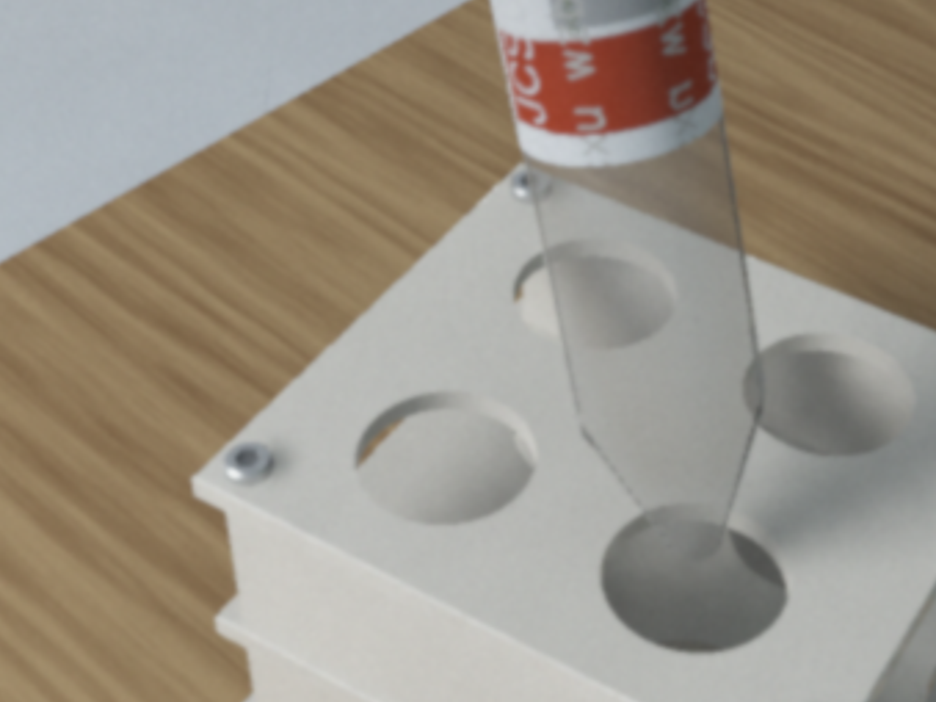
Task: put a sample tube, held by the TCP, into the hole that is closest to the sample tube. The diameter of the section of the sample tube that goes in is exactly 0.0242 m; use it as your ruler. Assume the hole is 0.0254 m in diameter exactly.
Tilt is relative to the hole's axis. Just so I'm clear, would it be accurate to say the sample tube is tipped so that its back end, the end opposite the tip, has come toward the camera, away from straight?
No

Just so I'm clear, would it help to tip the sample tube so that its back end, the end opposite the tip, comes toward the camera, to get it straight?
Yes

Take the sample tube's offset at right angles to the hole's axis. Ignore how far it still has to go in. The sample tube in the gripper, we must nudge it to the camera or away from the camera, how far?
To the camera, 1 mm.

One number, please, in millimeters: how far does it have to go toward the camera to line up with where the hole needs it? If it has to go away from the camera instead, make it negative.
+1 mm

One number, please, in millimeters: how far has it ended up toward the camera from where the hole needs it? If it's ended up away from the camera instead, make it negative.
-1 mm

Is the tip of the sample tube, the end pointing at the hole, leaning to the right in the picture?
Yes

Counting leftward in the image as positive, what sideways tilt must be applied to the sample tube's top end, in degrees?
-12°

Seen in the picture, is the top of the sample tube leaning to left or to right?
left
